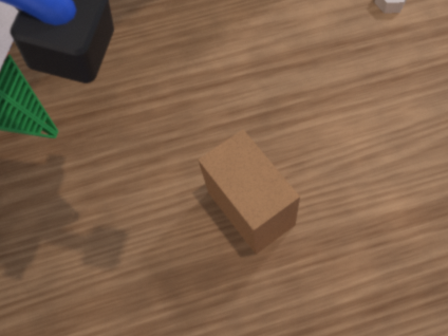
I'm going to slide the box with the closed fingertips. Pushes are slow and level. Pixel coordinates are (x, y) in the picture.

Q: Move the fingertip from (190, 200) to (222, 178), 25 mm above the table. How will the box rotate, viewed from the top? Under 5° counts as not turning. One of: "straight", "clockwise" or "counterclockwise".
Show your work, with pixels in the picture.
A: In the picture, it goes mostly right.
The center of mass is at (249, 194). Projected to the push's height, it's at (250, 199).
The push's line passes above the center of mass.
Pushing right, above the center of mass, turns it clockwise.
Answer: clockwise
